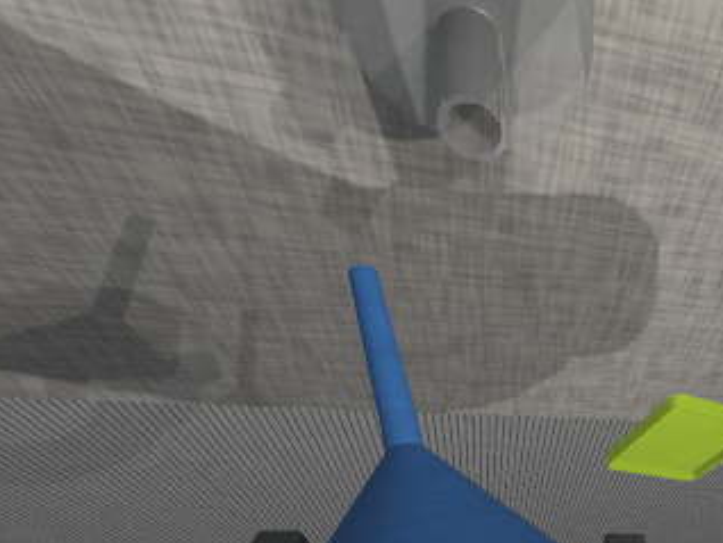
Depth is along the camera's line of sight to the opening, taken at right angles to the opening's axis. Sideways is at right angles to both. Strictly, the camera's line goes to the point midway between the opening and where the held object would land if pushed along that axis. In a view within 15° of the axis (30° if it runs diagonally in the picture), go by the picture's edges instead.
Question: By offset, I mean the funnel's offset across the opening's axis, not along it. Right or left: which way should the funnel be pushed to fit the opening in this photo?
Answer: It should be pushed to the right.

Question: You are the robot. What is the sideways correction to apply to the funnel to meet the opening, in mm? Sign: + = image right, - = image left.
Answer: +23.0 mm

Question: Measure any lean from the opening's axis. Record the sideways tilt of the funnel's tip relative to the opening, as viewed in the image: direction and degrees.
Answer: Left, 11°

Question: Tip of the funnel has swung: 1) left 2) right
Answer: 1

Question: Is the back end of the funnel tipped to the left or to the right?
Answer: right

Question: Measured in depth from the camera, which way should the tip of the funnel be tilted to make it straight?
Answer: Away from the camera
